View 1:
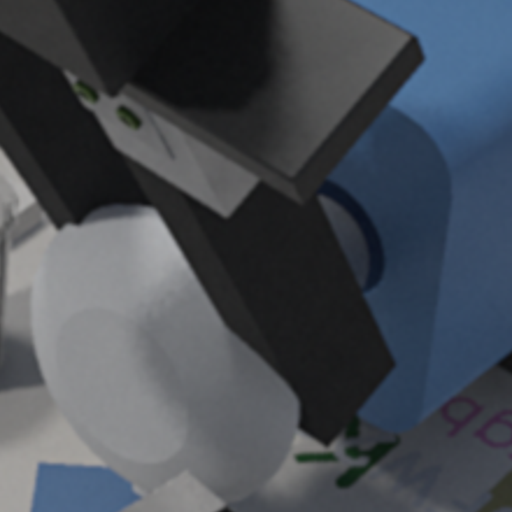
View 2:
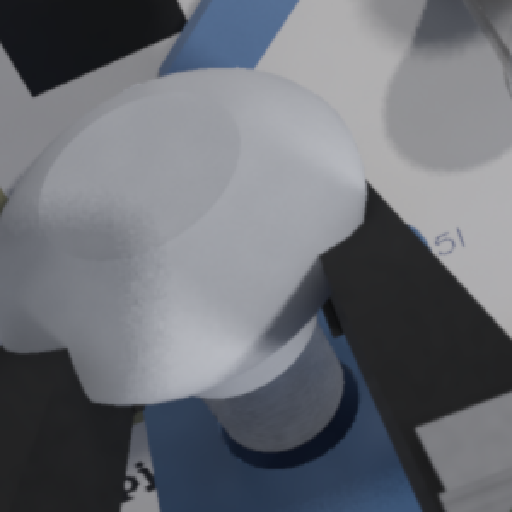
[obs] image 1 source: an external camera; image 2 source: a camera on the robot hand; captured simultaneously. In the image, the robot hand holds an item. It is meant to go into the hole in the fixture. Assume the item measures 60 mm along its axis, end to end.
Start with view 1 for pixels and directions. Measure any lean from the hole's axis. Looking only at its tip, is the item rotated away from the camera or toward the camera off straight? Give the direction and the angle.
Away from the camera, 9°
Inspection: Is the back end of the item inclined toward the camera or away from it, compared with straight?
The back end is inclined 9° toward the camera.
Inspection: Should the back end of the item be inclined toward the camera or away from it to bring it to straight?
The back end should be inclined 9° away from the camera.
